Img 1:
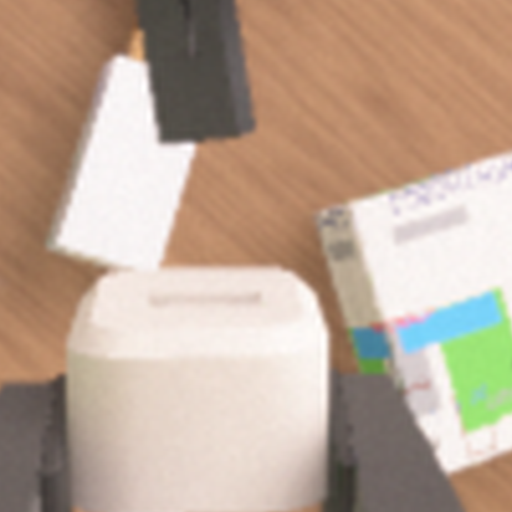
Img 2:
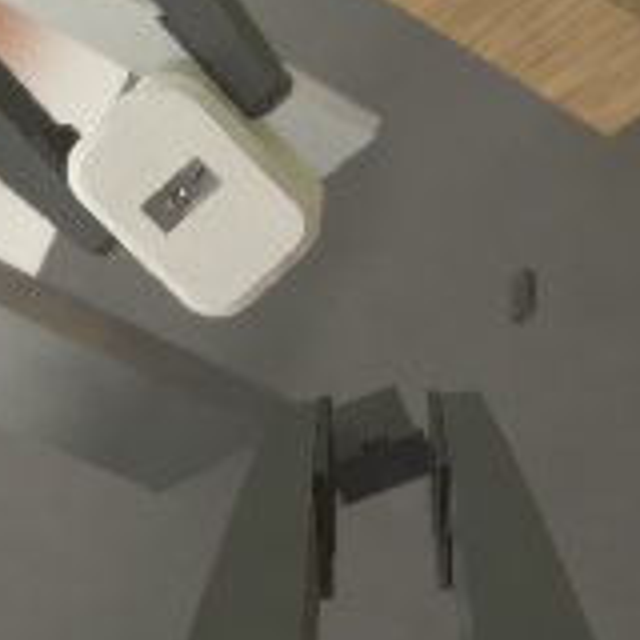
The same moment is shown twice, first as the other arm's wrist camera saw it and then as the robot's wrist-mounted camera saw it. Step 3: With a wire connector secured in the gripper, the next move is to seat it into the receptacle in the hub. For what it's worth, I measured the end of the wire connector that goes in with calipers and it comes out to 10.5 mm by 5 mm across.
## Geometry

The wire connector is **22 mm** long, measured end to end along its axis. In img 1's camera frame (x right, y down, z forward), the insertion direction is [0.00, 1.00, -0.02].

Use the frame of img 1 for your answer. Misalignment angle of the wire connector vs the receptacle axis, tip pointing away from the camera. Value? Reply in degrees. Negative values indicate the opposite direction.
0
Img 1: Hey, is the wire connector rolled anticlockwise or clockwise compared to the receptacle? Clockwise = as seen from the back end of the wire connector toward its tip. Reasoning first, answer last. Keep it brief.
Across its tip, its midline runs from (167, 144) to (248, 134)
Matched to the receptacle, that would run from (163, 146) to (252, 131)
So it's rolled about 26° clockwise
Final answer: clockwise
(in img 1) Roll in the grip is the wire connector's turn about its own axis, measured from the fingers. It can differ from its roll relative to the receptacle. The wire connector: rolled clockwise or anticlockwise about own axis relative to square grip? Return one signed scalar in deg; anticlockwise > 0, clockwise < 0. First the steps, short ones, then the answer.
Across its tip, its midline runs from (167, 144) to (248, 134)
Square in the fingers, that would run from (174, 141) to (241, 136)
So it's rolled about 16° anticlockwise
Final answer: 16
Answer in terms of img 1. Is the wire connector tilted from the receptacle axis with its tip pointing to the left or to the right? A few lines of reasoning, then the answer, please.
Tip at (207, 139)
10 mm back along its center line: (194, 54)
If it were straight, that would be at (207, 53)
The difference has a component of 13.5 px to the left
At about 8.59 px/mm, that's 13.5 / 8.59 = 1.6 mm
Its back end leans asin(1.6 / 10) = 9° that way, so its tip points to the right
Final answer: right
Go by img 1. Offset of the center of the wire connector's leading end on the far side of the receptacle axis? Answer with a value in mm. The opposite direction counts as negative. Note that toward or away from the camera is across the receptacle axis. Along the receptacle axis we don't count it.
37.8
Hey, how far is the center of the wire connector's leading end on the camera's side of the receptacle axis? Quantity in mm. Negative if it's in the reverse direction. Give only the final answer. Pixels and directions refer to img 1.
-37.8
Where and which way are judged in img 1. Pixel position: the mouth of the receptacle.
(204, 299)
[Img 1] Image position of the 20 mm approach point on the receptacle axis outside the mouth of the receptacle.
(204, 91)
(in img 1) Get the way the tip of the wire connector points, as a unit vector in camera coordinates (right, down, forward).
[0.16, 0.99, 0.00]
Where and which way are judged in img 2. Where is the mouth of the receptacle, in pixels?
(181, 195)
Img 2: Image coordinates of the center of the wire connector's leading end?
(364, 414)
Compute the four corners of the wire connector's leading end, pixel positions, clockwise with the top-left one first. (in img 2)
(321, 411), (395, 384), (406, 417), (332, 445)
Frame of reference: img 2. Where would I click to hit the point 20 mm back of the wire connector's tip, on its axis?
(381, 462)
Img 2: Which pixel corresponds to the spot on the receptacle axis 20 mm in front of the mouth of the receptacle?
(160, 235)
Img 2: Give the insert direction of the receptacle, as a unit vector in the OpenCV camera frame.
[-0.09, -0.15, 0.98]
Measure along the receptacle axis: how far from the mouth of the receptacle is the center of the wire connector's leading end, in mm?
11.2 mm
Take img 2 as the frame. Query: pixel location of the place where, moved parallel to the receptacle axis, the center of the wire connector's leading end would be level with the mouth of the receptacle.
(364, 383)
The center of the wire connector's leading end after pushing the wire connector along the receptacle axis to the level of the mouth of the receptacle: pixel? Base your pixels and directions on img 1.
(207, 235)
